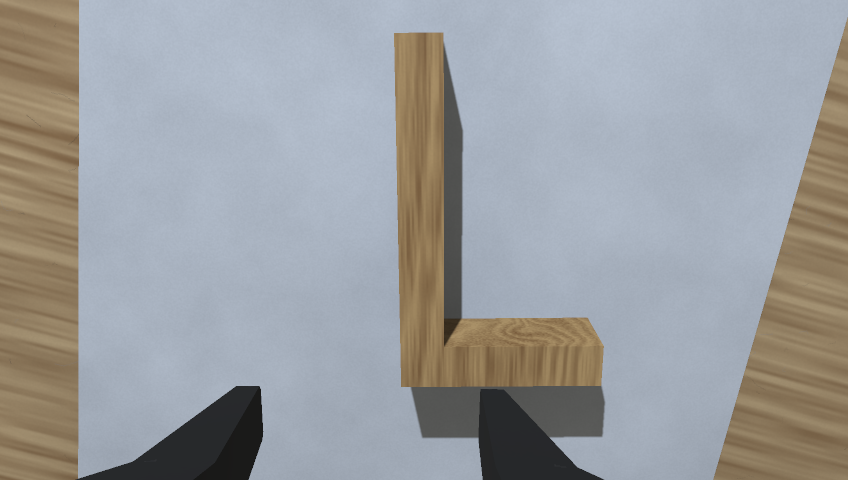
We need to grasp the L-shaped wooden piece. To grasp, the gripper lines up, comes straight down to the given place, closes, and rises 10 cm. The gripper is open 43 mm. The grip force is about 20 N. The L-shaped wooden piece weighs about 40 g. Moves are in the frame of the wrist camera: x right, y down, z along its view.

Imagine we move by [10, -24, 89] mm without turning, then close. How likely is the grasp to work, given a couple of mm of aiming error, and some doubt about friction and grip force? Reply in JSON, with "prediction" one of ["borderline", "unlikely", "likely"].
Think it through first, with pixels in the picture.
Open fingertips: [355, 271] and [488, 272]
Their height above the table: 32 mm
Way in: clear.
Between the pads: nothing. They close 7 mm short of it.
Answer: {"prediction": "unlikely"}
